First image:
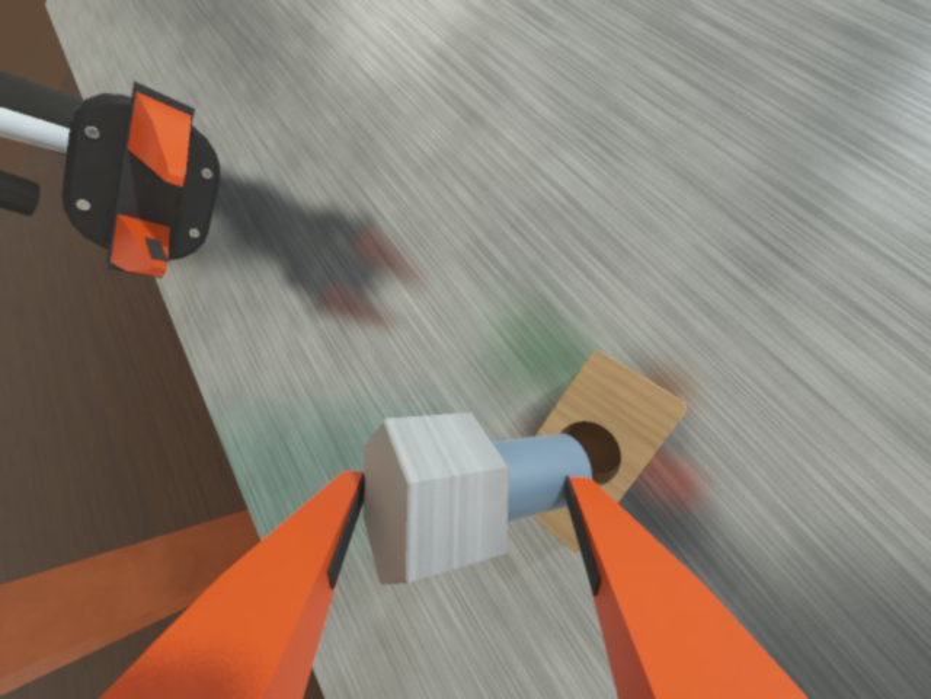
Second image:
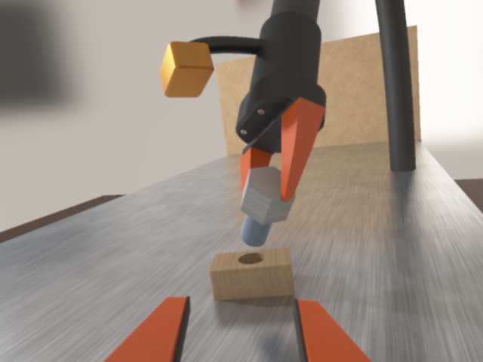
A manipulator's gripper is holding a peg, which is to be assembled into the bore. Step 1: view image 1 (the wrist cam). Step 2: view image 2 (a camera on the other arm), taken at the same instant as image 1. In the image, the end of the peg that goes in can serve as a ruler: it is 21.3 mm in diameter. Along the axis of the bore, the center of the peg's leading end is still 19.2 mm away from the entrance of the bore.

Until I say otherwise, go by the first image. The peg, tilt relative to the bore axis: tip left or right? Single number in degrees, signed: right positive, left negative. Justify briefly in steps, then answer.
Tip at (564, 468)
50 mm back along its center line: (413, 496)
If it were straight, that would be at (513, 519)
The difference has a component of 118.2 px left
At about 4.16 px/mm, that's 118.2 / 4.16 = 28.4 mm
Its tail end leans asin(28.4 / 50) = 35° that way, so its tip points right
Answer: 35
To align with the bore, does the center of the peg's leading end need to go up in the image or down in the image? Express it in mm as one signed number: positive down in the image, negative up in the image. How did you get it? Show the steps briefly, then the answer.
Tip at (564, 468), bore at (586, 453)
Gap along the axis ≈ 19.2 mm
Pushed straight in, it lands at (575, 458)
Its miss has a component of 5.4 px down in the image
Scale that way ≈ 2.9 px/mm
Offset = 5.4 / 2.9 = 1.9 mm
Answer: -1.9
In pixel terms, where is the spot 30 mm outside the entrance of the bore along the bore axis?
(570, 470)
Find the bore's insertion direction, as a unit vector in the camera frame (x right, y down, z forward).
[0.43, 0.09, 0.90]
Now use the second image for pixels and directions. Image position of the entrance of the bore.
(251, 258)
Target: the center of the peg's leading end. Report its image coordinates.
(253, 236)
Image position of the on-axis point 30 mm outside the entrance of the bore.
(247, 223)
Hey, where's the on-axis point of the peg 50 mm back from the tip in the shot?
(269, 190)
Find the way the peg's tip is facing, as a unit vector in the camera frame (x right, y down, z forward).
[-0.20, 0.75, 0.63]
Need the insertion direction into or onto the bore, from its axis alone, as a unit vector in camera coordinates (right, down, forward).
[0.13, 0.97, 0.18]
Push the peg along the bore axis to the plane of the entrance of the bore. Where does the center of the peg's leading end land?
(256, 259)
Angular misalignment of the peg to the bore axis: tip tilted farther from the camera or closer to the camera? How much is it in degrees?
farther, 30 degrees
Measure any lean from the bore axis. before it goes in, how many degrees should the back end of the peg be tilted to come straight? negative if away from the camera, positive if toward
-30°
